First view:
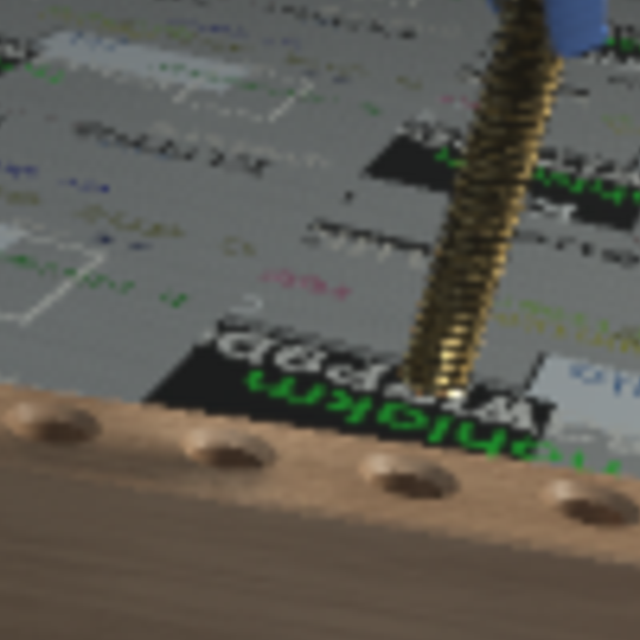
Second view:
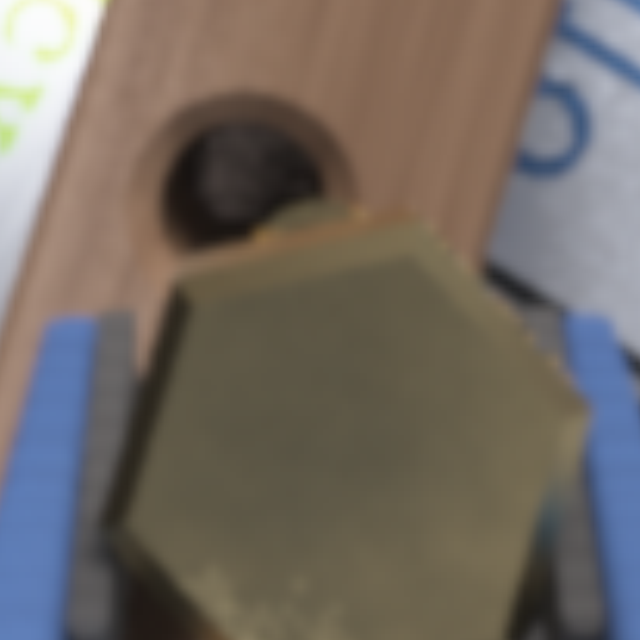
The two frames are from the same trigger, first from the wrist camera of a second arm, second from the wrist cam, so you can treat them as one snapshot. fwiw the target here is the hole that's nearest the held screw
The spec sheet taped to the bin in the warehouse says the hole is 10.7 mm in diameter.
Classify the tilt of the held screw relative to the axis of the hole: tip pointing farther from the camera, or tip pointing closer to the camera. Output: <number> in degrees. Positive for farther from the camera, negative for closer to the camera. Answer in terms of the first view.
-1

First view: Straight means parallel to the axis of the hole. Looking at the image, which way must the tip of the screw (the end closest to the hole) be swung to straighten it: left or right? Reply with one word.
right

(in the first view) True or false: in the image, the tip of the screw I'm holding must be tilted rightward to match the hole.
True

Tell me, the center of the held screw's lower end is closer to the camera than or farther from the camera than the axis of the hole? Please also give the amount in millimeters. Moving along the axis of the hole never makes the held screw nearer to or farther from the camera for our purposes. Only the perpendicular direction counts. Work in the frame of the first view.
5.6 mm closer
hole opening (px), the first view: (409, 476)
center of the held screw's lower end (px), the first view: (431, 383)
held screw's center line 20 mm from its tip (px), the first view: (472, 245)
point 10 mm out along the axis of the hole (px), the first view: (425, 414)
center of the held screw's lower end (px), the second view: (324, 286)
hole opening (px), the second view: (242, 209)
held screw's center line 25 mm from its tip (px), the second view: (330, 337)
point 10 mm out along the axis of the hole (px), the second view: (239, 227)
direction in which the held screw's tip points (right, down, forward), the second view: [-0.03, 0.10, 0.99]
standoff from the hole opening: 16.9 mm
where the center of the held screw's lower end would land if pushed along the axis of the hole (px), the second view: (322, 249)
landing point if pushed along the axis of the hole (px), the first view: (404, 491)
